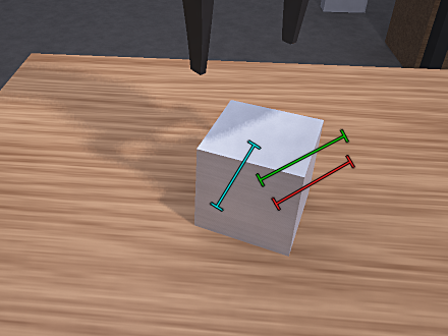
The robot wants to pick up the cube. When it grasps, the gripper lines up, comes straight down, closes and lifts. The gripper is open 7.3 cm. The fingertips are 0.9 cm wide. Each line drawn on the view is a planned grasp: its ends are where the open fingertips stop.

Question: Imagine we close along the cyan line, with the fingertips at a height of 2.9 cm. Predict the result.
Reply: It's held firmly, and lifts cleanly.
